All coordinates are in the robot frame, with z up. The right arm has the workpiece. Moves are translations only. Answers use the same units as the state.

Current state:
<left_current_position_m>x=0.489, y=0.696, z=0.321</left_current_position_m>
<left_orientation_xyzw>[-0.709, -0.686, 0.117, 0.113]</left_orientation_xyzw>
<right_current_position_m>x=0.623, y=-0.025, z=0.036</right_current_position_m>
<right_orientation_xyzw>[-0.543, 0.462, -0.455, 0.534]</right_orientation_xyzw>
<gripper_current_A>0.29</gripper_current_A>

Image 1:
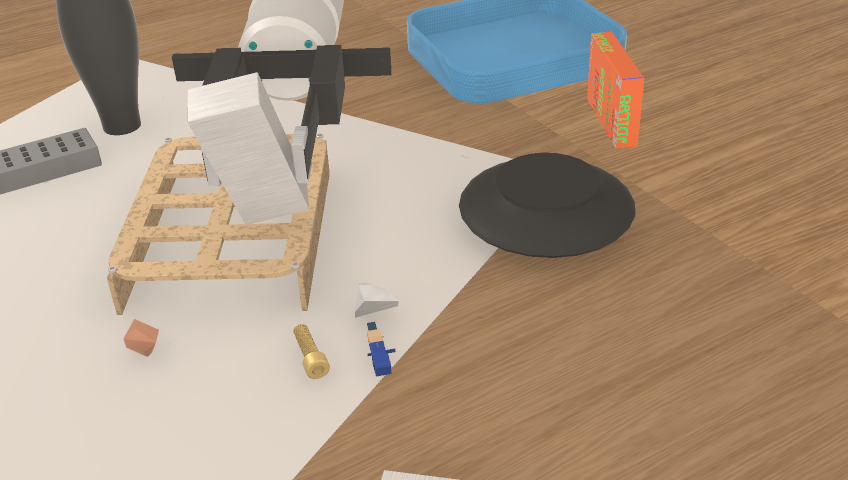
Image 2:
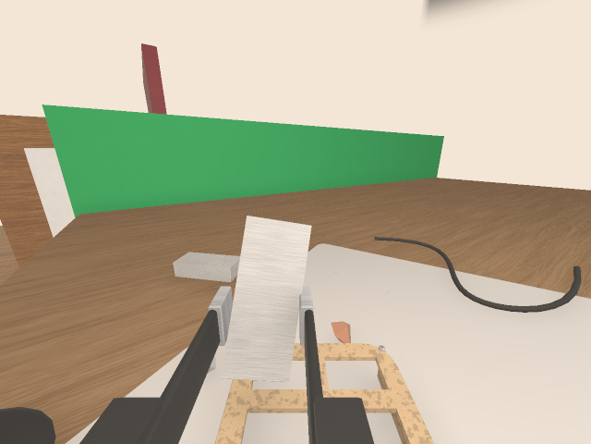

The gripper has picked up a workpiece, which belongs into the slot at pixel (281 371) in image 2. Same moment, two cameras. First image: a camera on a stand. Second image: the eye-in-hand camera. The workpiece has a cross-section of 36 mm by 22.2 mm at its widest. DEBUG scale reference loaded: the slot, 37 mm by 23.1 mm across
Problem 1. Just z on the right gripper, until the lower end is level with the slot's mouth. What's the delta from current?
x=0.000, y=0.000, z=-0.020

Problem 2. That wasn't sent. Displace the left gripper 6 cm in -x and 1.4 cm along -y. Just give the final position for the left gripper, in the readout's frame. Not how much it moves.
x=0.429, y=0.682, z=0.321
